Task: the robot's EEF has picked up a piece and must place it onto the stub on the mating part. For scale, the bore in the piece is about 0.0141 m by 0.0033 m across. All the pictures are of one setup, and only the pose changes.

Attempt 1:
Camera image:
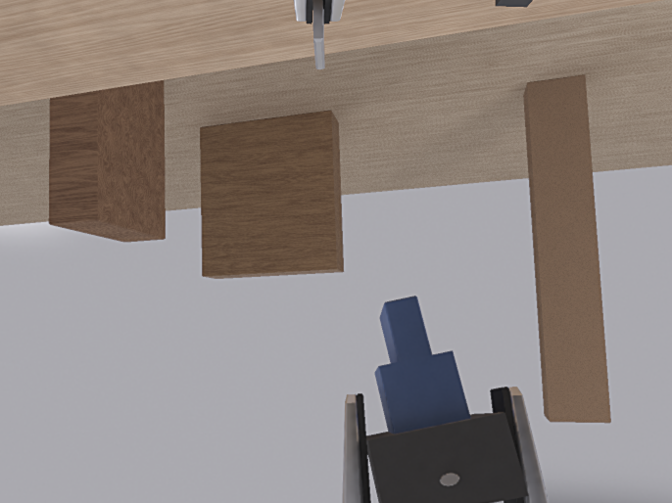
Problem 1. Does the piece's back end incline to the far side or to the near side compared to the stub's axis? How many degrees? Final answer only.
5 deg to the near side
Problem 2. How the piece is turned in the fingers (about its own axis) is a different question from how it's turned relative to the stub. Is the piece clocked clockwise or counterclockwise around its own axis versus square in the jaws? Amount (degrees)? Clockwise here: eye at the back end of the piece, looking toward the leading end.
0 deg
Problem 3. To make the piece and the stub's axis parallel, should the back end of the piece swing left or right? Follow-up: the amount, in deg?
11 deg left
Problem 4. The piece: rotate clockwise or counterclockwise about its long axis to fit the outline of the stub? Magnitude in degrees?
0 deg

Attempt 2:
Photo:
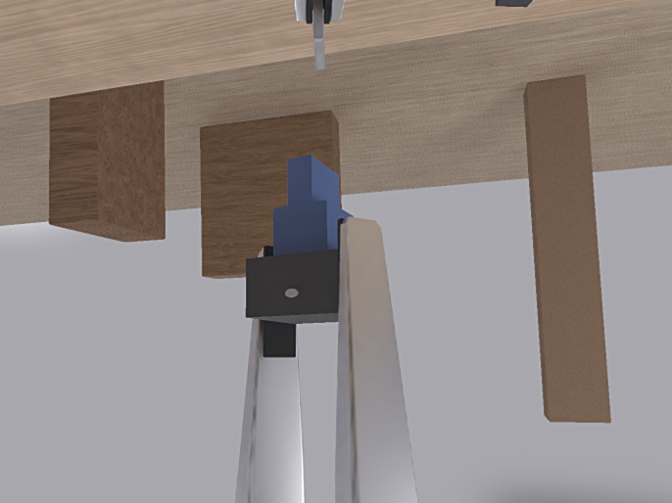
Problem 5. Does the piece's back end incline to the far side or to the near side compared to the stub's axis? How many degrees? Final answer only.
0 deg
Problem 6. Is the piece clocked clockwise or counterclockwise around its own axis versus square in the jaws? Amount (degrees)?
30 deg clockwise
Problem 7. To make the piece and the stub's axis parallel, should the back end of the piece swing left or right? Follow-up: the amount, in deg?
0 deg
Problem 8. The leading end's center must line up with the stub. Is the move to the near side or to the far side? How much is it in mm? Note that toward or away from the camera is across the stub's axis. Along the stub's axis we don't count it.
19 mm to the near side
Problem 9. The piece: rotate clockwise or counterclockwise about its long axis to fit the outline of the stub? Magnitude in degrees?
23 deg clockwise

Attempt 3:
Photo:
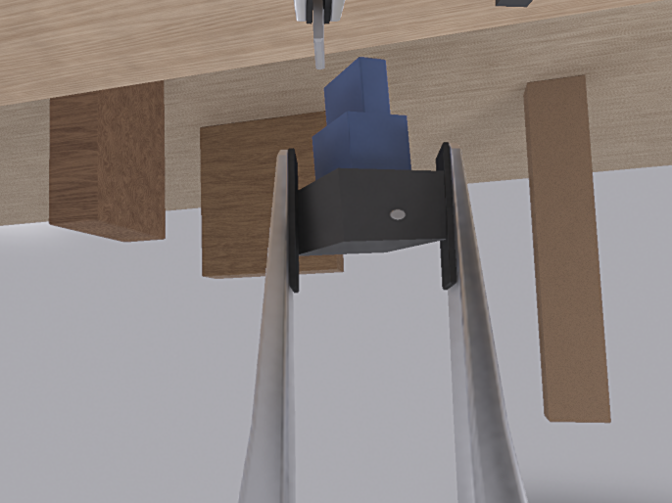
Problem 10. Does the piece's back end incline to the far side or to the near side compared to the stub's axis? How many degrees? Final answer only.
6 deg to the far side
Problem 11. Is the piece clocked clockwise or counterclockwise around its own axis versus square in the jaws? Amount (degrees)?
27 deg clockwise
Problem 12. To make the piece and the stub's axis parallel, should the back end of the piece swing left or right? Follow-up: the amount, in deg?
3 deg left
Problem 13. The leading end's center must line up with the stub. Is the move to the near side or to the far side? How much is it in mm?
3 mm to the far side
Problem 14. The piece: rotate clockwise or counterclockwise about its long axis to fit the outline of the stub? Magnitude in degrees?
27 deg counterclockwise

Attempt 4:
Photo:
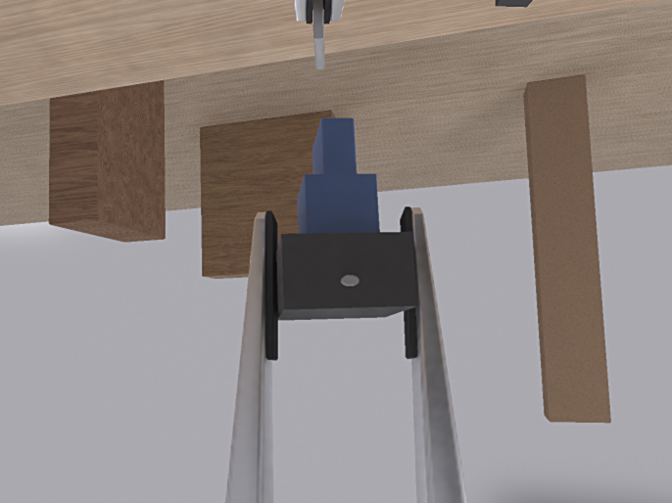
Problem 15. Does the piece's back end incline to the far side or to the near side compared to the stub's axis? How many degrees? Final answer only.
0 deg
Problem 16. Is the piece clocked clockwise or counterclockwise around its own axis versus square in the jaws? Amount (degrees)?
9 deg clockwise
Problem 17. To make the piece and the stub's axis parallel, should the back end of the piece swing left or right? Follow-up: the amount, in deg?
1 deg left
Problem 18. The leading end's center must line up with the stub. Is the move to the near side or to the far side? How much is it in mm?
5 mm to the far side
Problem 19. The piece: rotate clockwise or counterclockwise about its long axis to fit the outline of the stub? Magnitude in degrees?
9 deg counterclockwise

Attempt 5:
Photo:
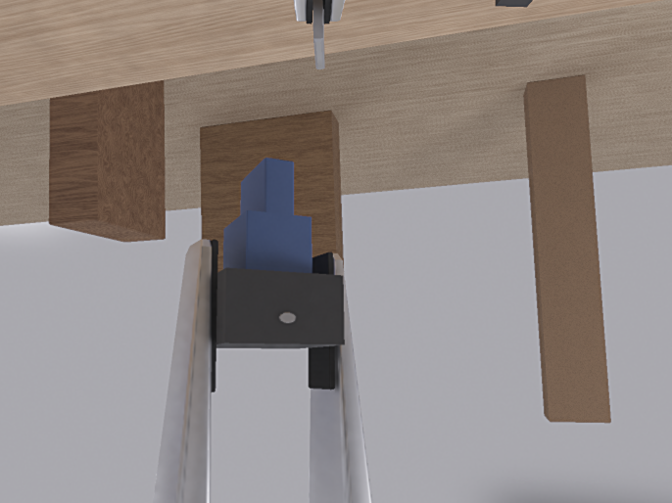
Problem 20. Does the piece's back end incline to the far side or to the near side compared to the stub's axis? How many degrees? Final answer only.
0 deg
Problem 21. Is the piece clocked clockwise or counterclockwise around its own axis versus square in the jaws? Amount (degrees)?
6 deg counterclockwise
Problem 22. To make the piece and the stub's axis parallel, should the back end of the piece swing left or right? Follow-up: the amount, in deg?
0 deg
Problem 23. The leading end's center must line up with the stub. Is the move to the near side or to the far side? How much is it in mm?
1 mm to the near side
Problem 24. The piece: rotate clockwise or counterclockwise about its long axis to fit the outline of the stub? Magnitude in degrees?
27 deg counterclockwise

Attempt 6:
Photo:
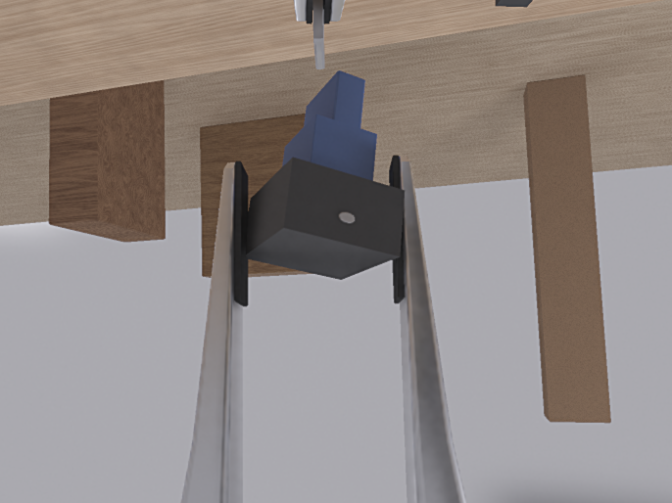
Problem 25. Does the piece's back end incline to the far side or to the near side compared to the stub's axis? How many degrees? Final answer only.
6 deg to the near side
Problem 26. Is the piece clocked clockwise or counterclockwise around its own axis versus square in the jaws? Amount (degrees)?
28 deg clockwise
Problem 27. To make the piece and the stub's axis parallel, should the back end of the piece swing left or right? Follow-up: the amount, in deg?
7 deg right
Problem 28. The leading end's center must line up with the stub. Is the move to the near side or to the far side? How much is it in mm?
0 mm
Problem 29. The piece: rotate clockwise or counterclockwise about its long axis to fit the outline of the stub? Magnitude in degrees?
27 deg counterclockwise

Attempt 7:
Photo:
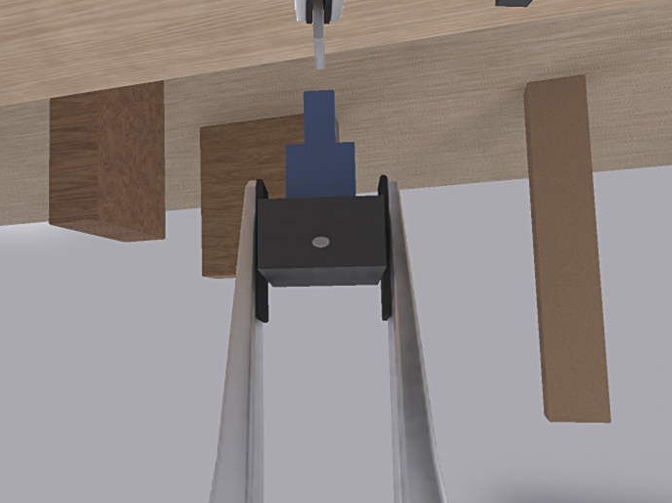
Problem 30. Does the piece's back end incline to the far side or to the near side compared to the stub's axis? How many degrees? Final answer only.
0 deg
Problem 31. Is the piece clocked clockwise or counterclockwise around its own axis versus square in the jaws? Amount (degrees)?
0 deg
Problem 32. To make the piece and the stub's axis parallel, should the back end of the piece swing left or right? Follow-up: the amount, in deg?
0 deg
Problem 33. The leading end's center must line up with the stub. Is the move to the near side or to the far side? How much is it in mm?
0 mm
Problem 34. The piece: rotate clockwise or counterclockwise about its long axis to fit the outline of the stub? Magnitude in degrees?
0 deg

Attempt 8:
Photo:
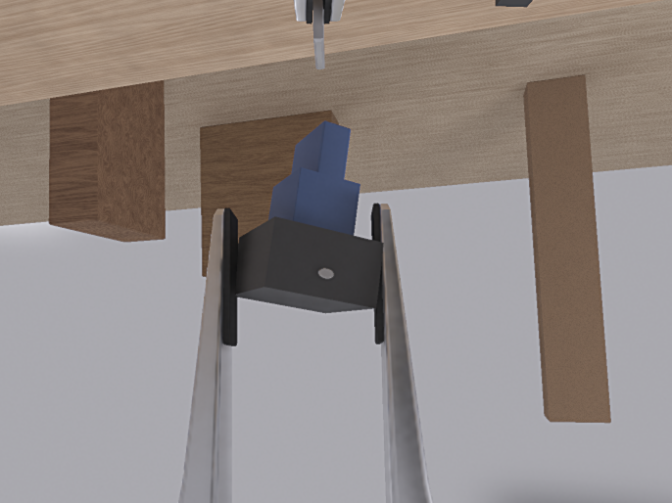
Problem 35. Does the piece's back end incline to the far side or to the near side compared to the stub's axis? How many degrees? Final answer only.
1 deg to the near side
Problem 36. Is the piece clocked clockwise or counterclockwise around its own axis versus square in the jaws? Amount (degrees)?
27 deg clockwise
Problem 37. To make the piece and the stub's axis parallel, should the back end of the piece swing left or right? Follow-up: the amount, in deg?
9 deg right
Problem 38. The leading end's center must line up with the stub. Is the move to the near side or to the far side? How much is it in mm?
5 mm to the near side
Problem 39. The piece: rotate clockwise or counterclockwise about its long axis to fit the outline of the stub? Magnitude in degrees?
27 deg counterclockwise
